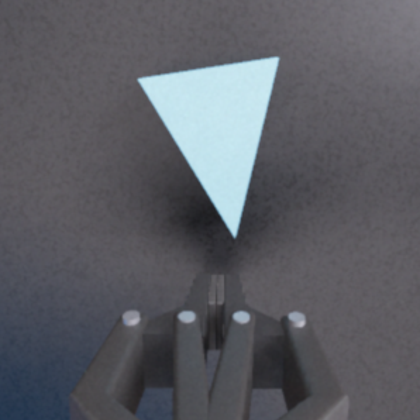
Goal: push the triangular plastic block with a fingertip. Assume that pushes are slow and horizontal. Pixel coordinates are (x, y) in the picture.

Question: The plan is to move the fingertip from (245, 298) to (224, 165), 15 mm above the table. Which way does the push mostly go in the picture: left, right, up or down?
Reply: up

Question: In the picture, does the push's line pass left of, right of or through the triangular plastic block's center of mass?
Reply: Through it

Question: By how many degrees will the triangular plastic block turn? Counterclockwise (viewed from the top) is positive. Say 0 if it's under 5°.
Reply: 0
